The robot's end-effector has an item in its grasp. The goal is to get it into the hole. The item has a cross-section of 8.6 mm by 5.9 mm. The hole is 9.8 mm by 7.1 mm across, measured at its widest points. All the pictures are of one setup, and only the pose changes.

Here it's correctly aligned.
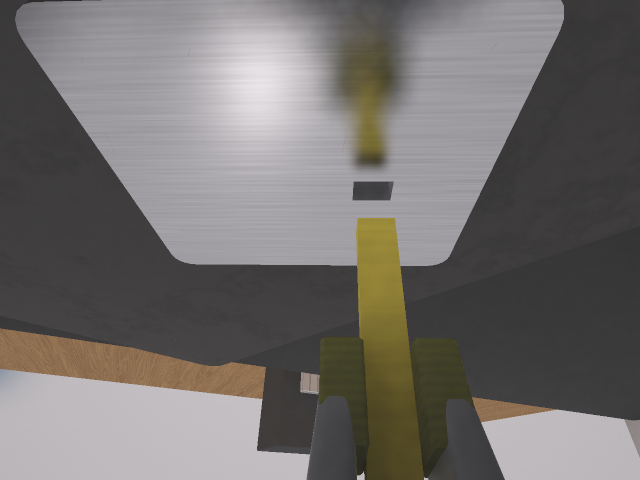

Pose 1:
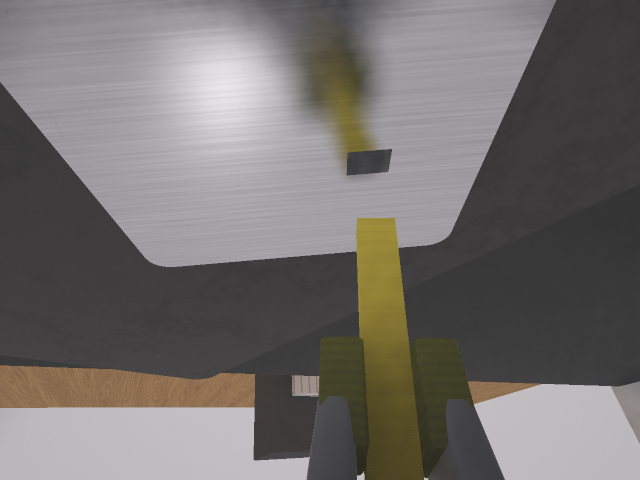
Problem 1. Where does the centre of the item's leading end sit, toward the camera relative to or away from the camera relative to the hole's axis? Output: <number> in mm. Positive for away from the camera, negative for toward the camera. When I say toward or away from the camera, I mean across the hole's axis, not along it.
11.1

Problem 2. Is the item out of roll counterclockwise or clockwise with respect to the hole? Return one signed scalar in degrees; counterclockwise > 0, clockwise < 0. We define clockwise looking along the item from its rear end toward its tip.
0

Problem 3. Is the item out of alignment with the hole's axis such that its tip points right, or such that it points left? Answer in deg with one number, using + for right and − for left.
6
